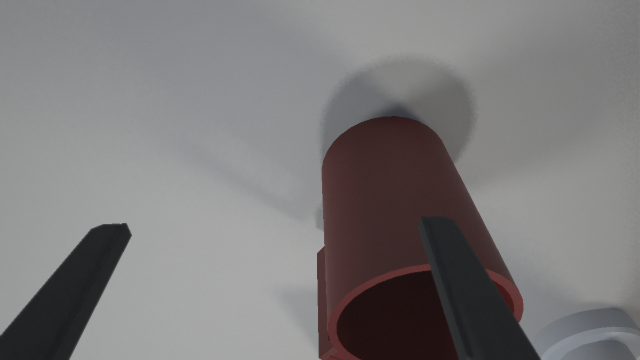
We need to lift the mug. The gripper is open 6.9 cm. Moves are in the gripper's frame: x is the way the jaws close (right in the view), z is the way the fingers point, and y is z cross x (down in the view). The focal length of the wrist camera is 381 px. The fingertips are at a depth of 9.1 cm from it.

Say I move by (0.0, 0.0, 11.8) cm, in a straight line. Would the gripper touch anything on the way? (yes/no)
no
